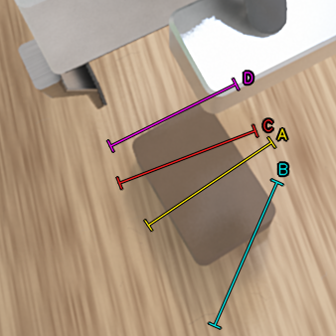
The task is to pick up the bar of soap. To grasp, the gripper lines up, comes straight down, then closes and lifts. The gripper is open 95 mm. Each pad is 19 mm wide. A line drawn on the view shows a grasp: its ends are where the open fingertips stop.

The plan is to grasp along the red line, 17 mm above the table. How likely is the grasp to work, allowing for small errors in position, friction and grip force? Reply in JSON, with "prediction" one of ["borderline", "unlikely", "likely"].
{"prediction": "likely"}
